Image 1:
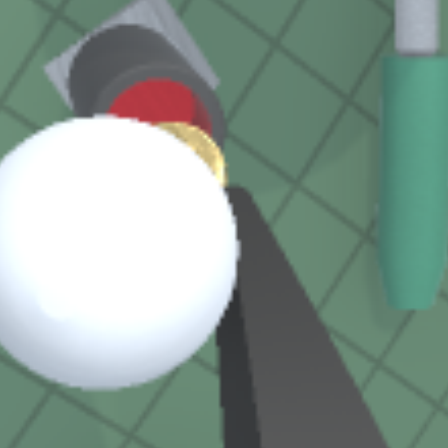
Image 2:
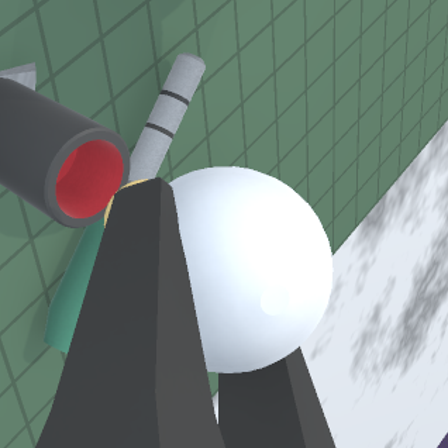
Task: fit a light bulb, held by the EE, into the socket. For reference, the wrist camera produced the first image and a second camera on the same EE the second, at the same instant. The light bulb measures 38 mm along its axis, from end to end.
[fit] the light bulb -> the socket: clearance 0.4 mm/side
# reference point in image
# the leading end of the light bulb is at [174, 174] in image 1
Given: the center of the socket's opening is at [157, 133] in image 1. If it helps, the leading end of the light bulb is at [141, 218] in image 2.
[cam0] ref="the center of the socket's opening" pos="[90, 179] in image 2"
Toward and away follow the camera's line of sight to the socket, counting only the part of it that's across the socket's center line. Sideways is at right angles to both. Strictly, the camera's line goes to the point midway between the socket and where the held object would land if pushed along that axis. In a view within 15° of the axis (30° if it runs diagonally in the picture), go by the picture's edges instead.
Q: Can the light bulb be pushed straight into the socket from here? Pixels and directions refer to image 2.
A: No. Swing the light bulb's rear end 23.1° further from the camera, pivoting on its leading end. Move the light bulb 1.1 mm toward the top of the picture. Then push it straight in.
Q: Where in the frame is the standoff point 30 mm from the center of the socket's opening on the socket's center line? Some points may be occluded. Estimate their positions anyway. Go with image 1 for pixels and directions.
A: [204, 213]
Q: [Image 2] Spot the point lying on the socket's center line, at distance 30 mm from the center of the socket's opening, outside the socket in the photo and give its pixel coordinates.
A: [231, 262]
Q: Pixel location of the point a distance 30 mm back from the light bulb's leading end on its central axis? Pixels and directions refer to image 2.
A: [239, 278]
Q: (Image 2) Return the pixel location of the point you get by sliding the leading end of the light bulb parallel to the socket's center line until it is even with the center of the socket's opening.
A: [86, 185]
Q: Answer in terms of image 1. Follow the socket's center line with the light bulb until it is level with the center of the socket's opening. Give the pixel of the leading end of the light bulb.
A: [156, 142]
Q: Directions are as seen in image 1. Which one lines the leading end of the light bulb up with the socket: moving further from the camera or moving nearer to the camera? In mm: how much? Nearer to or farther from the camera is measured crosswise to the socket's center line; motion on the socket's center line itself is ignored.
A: nearer, 0.9 mm
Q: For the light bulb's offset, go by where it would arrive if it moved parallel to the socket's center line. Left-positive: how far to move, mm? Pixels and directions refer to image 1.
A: -0.6 mm
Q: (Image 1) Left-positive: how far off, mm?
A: 0.6 mm
